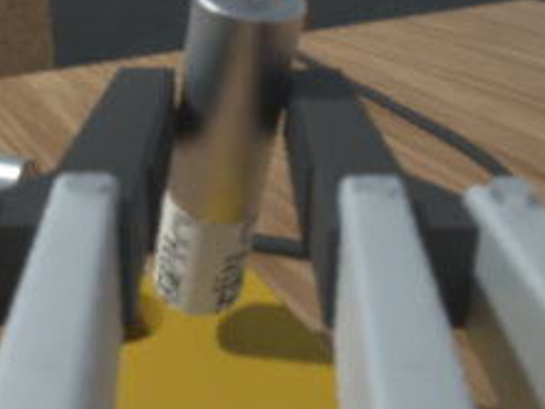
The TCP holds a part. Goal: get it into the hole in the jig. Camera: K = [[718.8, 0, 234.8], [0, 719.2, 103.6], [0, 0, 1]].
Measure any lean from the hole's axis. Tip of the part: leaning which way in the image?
Left

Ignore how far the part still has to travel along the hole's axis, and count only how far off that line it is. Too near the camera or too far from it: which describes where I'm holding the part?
Too near the camera.

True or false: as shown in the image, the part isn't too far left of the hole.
True

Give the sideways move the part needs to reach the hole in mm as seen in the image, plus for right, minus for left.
-16.0 mm

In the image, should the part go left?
Yes

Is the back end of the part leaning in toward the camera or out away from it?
toward

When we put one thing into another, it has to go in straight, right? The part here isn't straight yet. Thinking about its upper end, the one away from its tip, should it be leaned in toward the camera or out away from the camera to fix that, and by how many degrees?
Out away from the camera, 12 degrees.

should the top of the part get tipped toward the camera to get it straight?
no
